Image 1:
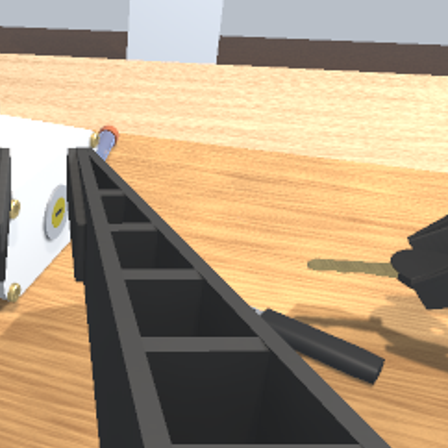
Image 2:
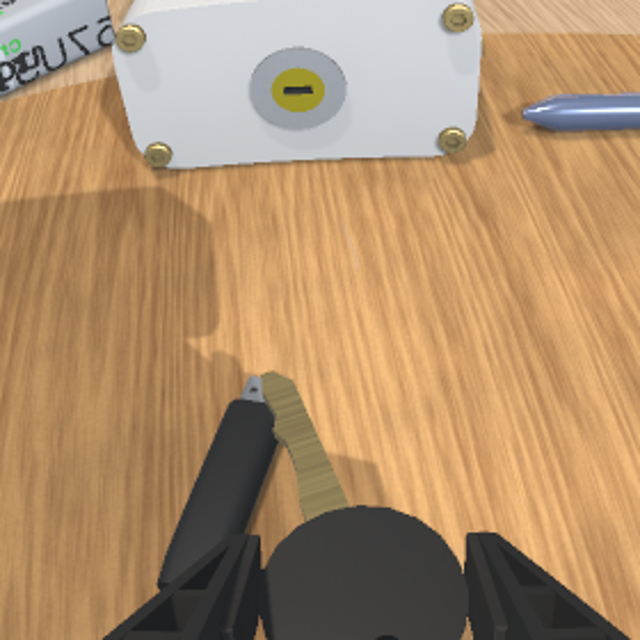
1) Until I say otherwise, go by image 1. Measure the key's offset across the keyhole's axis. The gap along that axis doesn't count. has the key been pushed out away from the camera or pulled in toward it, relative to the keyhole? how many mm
pulled in toward the camera, 1.8 mm
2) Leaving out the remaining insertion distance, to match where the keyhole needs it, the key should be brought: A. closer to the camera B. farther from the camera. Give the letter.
B
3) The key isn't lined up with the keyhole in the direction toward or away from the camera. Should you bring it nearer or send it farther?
Farther
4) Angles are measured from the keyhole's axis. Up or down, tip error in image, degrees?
Down 10°
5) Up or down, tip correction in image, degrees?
Up 10°
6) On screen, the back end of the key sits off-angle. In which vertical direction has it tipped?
Up
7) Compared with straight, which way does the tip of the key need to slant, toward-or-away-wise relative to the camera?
Away from the camera
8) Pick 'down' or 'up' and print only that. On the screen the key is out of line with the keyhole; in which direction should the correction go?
down
